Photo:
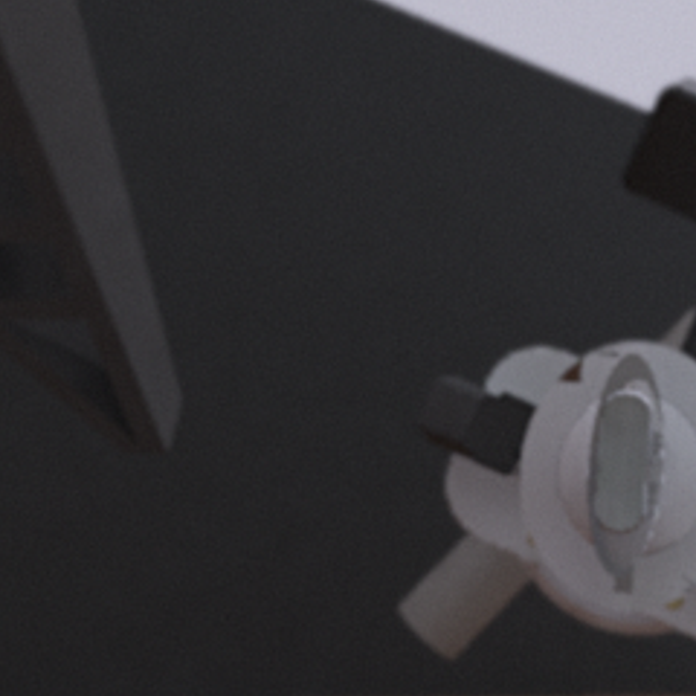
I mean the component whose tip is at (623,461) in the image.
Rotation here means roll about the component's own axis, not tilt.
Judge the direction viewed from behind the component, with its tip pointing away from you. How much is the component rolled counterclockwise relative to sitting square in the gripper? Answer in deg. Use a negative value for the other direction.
-20
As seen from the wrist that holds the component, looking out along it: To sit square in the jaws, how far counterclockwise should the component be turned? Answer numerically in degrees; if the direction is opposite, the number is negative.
20
